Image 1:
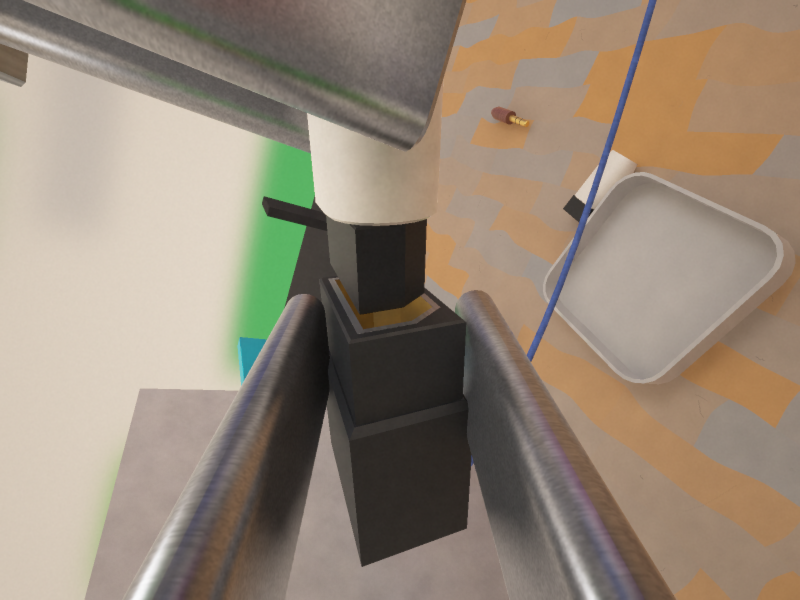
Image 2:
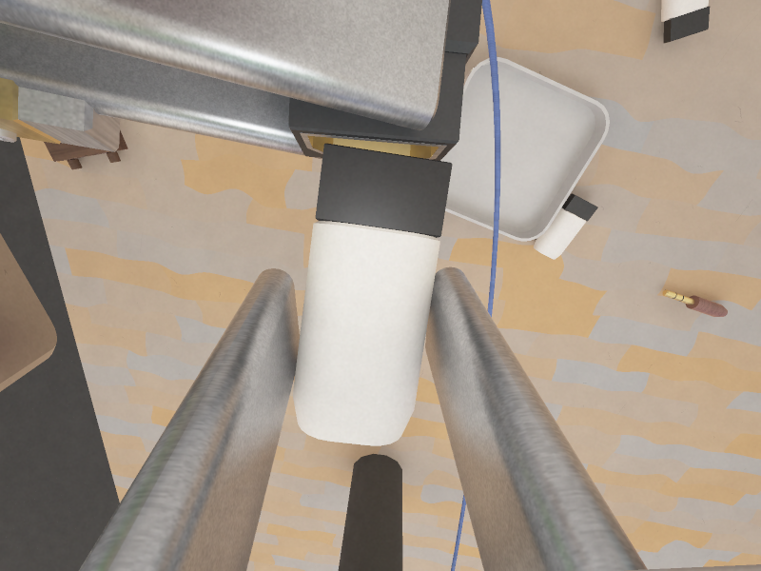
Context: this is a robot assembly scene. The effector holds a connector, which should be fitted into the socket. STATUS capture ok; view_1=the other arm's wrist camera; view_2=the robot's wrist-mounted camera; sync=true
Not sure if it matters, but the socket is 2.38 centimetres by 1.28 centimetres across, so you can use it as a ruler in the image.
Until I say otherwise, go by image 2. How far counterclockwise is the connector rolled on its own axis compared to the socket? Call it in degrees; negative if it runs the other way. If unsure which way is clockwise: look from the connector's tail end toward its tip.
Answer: 1
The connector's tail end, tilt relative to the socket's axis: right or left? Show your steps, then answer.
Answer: Tip at [386, 161]
50 mm back along its center line: [353, 402]
If it were straight, that would be at [371, 403]
The difference has a component of 17.5 px left
At about 4.73 px/mm, that's 17.5 / 4.73 = 3.7 mm
Its tail end leans asin(3.7 / 50) = 4° that way, so its tip points right
Answer: left
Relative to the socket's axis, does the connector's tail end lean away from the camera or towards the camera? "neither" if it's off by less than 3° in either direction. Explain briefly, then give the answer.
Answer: If it were straight, the connector would be seen about 76° from end-on
It's seen about 76° from end-on
Its tail end leans 76 - 76 = 0°
Answer: neither
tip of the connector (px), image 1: [375, 281]
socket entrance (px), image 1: [381, 295]
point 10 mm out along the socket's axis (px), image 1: [378, 241]
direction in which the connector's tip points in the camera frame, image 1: [0.00, 0.90, 0.44]
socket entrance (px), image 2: [372, 150]
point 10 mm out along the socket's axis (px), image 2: [369, 202]
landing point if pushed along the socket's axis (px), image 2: [387, 151]
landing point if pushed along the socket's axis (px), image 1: [376, 290]
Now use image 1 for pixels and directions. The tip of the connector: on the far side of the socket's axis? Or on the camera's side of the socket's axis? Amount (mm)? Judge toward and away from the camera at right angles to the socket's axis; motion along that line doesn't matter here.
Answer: far side, 2.8 mm
